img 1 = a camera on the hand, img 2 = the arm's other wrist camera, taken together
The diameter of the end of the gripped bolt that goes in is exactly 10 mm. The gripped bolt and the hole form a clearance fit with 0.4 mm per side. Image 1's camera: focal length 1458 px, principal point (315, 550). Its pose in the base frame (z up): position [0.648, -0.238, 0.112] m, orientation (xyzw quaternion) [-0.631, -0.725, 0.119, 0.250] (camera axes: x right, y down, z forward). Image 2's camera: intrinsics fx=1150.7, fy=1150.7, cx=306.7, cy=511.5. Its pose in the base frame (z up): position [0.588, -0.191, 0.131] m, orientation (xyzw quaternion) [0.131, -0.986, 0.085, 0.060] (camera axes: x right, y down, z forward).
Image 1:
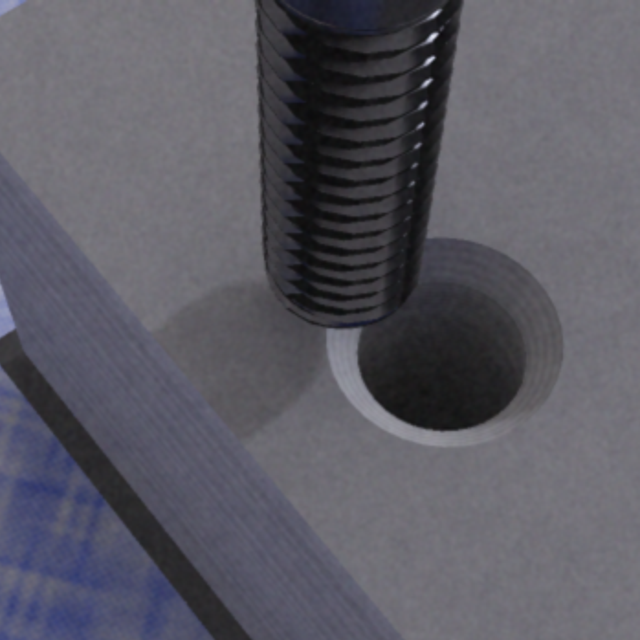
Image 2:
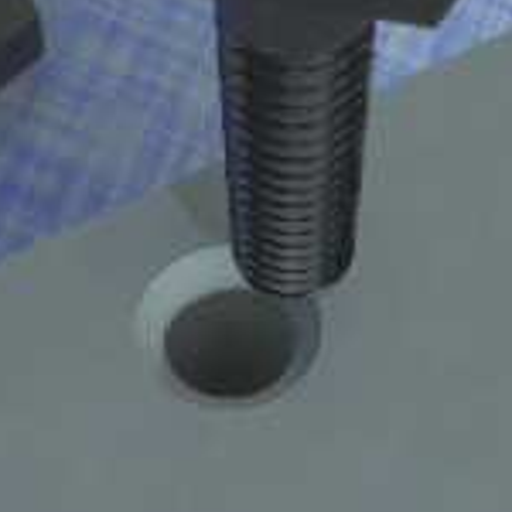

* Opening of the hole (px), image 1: (444, 339)
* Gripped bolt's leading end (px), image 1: (341, 263)
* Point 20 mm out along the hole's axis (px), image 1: (485, 138)
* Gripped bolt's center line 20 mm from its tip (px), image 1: (355, 42)
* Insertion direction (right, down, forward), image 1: [-0.02, 0.36, 0.93]
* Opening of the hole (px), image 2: (228, 325)
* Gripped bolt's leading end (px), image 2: (292, 250)
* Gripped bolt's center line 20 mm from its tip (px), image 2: (295, 68)
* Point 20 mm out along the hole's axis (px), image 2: (214, 163)
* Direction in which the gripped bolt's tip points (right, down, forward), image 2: [-0.02, 0.36, 0.93]
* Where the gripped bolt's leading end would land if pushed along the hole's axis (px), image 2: (292, 263)
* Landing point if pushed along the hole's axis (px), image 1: (340, 279)
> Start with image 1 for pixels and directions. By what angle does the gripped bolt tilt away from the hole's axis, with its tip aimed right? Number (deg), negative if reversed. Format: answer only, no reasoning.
0
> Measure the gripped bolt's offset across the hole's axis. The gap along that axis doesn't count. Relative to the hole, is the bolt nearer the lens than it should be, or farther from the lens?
Farther
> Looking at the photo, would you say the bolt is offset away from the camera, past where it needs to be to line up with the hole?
Yes
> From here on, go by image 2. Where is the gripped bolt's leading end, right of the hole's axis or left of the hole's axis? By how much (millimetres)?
Right, 5.3 mm
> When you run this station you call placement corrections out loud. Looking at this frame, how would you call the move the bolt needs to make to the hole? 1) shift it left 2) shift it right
1
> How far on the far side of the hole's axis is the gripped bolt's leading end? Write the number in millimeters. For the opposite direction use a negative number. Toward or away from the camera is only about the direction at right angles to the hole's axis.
5.6
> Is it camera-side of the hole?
No.
